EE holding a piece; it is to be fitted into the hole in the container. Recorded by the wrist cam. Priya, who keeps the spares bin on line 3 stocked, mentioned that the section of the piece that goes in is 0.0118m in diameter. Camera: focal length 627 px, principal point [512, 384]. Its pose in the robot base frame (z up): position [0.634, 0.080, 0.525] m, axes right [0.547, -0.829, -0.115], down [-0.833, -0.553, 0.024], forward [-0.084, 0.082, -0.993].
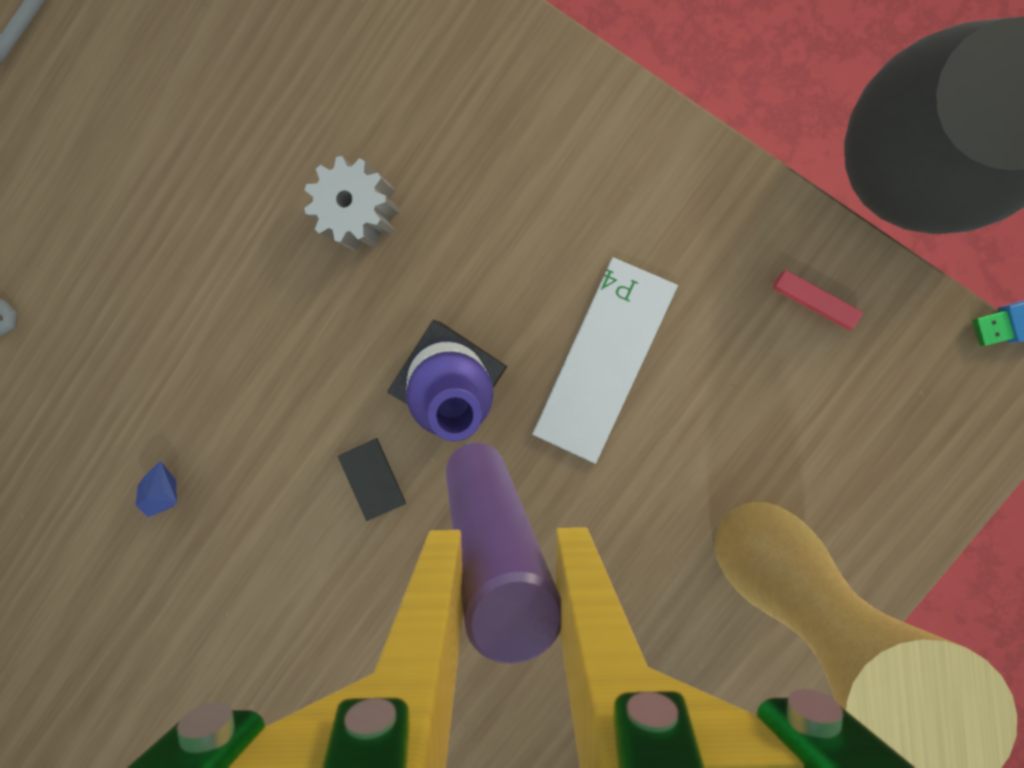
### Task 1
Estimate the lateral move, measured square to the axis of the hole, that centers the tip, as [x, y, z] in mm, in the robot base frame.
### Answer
[-0.7, 1.9, 0.6]
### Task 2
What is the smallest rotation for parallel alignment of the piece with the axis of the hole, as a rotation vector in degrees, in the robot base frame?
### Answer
[0, 0, 0]
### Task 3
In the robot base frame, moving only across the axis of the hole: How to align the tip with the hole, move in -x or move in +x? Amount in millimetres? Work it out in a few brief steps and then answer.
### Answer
Move right ≈ -2.0 mm, along [0.55, -0.79, -0.26]
Move down in the image ≈ -0.5 mm, along [-0.83, -0.53, -0.17]
x: -2.0 × 0.55 + -0.5 × -0.83 = -0.7 mm
Final answer: -x, 0.7 mm
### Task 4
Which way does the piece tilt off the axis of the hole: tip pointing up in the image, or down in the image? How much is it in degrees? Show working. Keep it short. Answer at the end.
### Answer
Tip at [468, 445]
50 mm back along its center line: [486, 511]
If it were straight, that would be at [486, 511]
The difference has a component of 0.0 px down in the image
At about 4.34 px/mm, that's 0.0 / 4.34 = 0.0 mm
Its rear end leans asin(0.0 / 50) = 0° that way
Final answer: 0 degrees
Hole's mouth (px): [455, 415]
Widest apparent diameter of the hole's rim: 38 px
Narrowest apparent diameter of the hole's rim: 36 px
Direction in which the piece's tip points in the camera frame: [-0.14, -0.19, 0.97]
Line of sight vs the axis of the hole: 14 degrees
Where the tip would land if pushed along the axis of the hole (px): [460, 416]
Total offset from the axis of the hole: 2.1 mm
